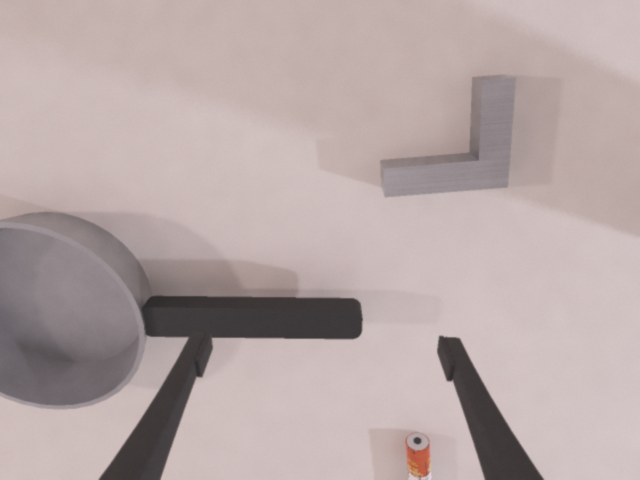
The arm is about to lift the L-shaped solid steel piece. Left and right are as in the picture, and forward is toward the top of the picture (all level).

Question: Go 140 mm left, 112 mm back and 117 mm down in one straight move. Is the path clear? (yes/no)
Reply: yes
